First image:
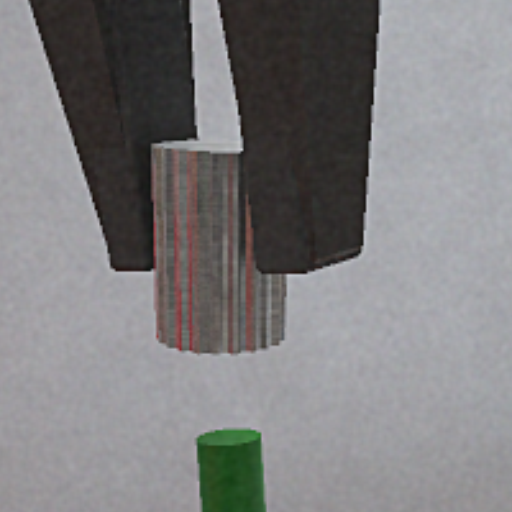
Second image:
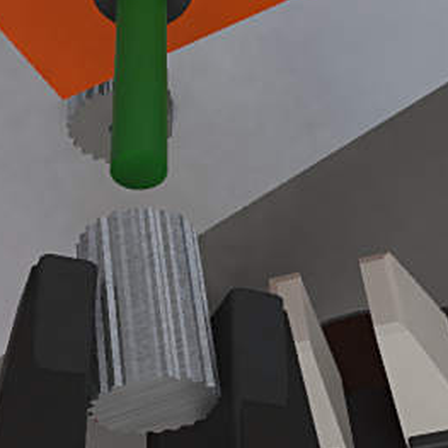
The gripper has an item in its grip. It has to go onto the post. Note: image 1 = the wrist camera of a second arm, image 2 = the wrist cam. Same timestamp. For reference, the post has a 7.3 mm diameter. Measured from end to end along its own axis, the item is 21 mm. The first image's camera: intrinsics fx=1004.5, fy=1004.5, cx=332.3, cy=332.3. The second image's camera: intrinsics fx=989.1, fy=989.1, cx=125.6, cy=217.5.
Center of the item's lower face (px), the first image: (221, 336)
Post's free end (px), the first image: (228, 436)
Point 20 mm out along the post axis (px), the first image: (216, 259)
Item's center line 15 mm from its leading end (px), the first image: (220, 201)
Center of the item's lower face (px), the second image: (136, 242)
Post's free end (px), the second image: (138, 170)
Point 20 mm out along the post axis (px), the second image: (136, 302)
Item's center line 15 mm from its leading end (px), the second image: (149, 356)
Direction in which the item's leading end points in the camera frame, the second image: [-0.09, -0.82, 0.57]
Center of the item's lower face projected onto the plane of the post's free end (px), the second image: (138, 170)
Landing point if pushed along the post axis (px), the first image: (228, 436)
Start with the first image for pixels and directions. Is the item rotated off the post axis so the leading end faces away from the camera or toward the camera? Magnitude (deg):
Away, 7°
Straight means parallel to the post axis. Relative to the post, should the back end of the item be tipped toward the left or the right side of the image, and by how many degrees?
Toward the left side, 3 degrees
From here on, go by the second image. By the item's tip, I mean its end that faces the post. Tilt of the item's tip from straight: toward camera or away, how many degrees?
Toward, 5°
